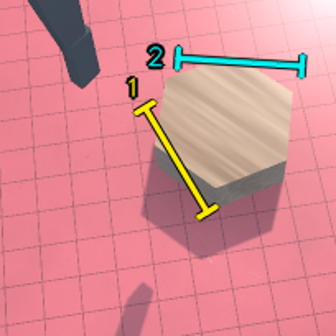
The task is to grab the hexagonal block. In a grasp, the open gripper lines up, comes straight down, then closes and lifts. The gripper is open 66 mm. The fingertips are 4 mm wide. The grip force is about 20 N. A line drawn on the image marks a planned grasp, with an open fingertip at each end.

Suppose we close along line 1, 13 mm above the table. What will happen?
It slips out as the fingers close.
